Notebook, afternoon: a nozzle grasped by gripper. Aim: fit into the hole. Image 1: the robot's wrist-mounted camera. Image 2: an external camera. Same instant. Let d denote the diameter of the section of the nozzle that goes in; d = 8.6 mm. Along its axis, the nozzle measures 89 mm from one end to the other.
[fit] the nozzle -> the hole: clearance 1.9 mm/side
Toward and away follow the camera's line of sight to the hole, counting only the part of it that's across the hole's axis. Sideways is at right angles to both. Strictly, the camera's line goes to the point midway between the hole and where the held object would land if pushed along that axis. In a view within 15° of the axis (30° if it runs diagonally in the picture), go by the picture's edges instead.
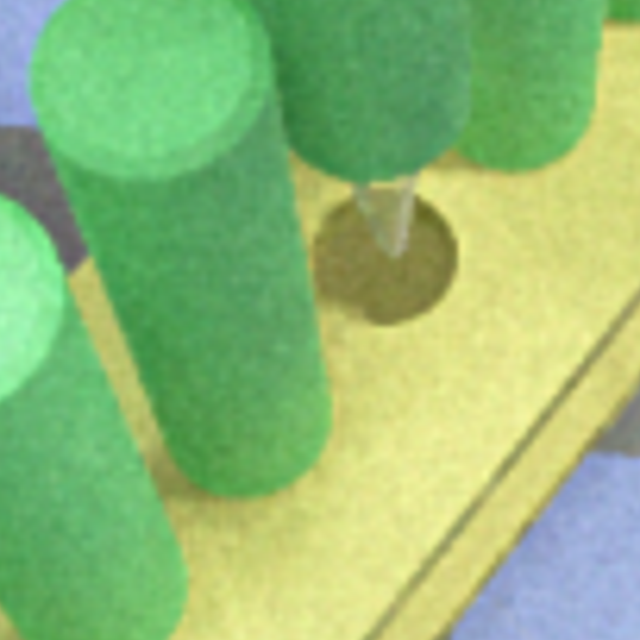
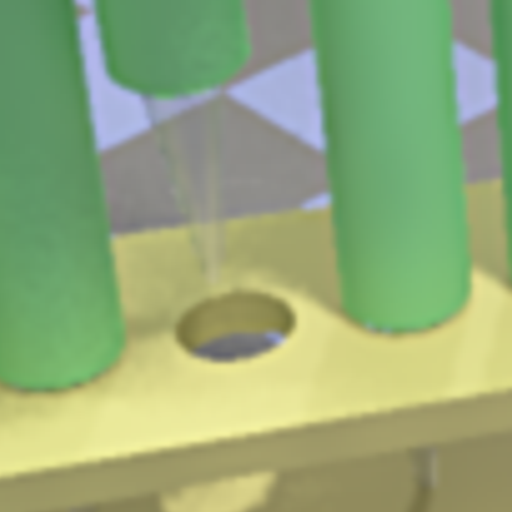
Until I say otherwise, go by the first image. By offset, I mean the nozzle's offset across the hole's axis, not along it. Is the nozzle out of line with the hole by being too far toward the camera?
Yes
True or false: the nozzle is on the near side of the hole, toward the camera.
True
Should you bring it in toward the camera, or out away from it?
Out away from it
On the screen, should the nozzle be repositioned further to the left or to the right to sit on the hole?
It should be repositioned further to the left.
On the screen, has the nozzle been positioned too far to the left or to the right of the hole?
It has been positioned too far to the right.
